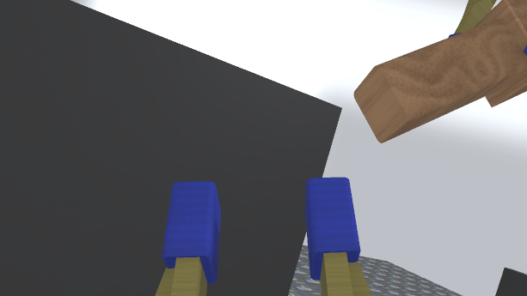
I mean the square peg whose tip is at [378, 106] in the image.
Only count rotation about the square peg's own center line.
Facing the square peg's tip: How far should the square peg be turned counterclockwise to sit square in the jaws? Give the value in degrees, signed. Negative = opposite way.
-26
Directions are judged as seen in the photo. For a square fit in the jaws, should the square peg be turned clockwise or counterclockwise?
Clockwise
